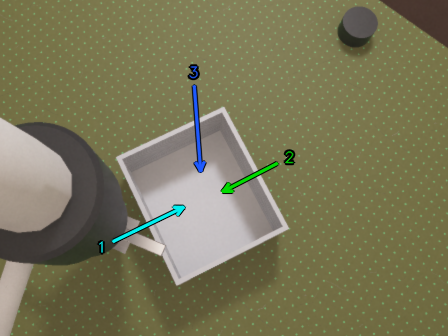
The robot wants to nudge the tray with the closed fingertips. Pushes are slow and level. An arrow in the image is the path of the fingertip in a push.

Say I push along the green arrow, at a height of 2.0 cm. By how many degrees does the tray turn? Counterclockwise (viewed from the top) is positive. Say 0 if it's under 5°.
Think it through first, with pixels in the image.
The push goes from (276, 163) to (223, 191).
In the image, it goes mostly left.
The center of mass is at (201, 198).
The push's line passes through the center of mass.
Pushing left, through the center of mass, slides it with almost no turn.
Answer: 0
